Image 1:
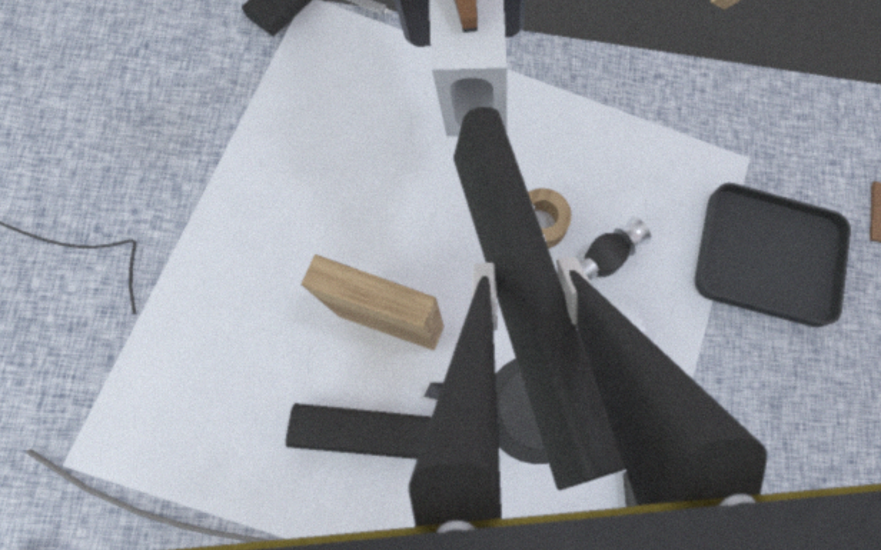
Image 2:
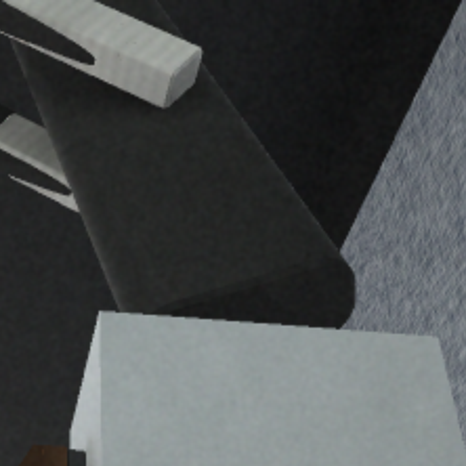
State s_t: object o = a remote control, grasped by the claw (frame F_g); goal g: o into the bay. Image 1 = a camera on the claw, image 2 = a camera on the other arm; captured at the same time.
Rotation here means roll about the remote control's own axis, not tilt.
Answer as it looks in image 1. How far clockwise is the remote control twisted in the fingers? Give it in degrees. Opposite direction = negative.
17

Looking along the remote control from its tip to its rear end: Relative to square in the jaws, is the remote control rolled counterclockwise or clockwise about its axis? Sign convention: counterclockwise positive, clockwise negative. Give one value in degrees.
17

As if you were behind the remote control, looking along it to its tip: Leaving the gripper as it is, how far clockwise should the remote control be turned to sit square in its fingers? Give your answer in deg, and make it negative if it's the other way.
-17
